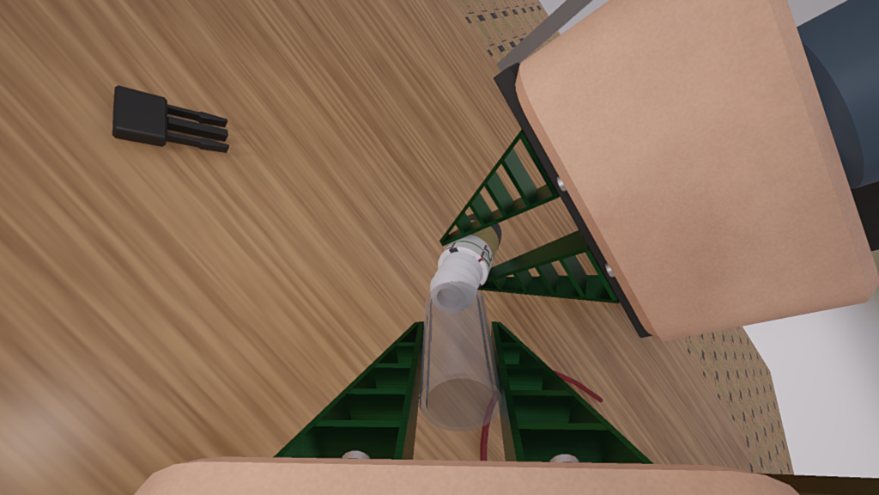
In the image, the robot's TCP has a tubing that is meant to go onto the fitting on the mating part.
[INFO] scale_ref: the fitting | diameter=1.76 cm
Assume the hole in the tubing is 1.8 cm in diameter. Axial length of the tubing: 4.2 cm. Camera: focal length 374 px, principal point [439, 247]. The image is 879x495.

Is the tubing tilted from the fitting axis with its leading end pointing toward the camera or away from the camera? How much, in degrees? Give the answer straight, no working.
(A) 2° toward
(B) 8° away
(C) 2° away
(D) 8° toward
B
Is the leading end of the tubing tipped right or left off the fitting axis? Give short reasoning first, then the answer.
Leading end at [455, 306]
30 mm back along its center line: [458, 368]
If it were straight, that would be at [427, 367]
The difference has a component of 28.2 px right
At about 3.49 px/mm, that's 28.2 / 3.49 = 8.1 mm
Its back end leans asin(8.1 / 30) = 16° that way, so its leading end points left
Answer: left
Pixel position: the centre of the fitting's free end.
[448, 298]
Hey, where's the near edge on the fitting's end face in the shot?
[454, 285]
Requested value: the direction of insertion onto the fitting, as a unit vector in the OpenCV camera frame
[0.30, -0.47, 0.83]
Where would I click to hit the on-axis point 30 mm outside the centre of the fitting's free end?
[420, 356]
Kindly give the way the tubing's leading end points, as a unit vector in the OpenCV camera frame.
[0.00, -0.46, 0.89]
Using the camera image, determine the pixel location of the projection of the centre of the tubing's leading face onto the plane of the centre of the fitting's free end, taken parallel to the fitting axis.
[457, 300]
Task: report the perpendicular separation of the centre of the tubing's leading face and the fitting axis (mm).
3.5 mm
